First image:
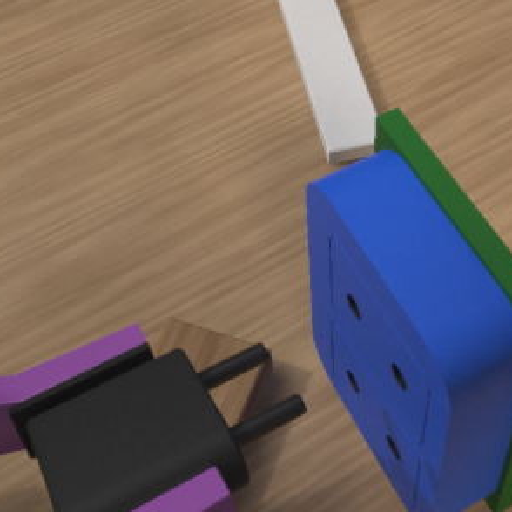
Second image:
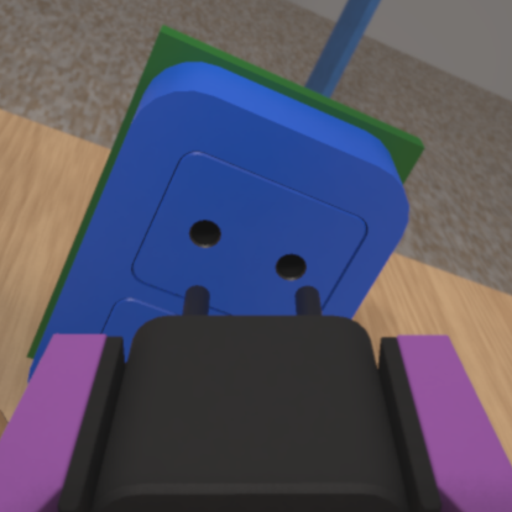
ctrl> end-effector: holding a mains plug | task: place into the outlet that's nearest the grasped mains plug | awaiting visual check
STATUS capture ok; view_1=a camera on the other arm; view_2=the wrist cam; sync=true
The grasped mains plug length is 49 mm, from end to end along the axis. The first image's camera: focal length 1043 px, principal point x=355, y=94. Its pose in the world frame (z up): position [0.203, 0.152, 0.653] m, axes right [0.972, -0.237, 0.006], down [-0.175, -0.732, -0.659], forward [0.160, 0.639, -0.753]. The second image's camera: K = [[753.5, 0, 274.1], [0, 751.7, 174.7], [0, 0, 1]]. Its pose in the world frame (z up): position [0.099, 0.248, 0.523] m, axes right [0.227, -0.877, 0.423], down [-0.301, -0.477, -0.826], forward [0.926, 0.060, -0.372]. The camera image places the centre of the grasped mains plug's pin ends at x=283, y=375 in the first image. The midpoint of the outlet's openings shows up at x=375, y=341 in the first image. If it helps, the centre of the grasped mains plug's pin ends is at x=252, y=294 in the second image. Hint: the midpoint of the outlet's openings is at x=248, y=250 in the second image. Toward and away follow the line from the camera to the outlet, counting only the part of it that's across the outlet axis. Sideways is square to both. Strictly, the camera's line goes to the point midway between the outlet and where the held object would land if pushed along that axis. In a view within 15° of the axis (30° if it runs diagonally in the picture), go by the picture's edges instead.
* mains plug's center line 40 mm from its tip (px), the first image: x=97, y=471
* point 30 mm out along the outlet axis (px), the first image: x=249, y=406
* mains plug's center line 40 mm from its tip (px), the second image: x=251, y=473
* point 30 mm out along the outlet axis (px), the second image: x=247, y=343
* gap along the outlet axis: 21.5 mm
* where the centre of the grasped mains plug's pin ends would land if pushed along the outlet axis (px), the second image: x=252, y=233
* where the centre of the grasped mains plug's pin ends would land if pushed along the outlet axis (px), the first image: x=374, y=328

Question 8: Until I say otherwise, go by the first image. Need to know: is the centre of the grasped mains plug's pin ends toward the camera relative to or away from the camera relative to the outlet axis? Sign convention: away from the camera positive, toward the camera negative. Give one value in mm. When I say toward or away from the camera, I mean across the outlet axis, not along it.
-3.3

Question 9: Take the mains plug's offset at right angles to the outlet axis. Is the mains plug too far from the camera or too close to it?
Too close to the camera, by 3.3 mm.

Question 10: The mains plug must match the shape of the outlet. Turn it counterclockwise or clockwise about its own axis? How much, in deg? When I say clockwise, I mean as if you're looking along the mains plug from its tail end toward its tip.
clockwise, 24 degrees
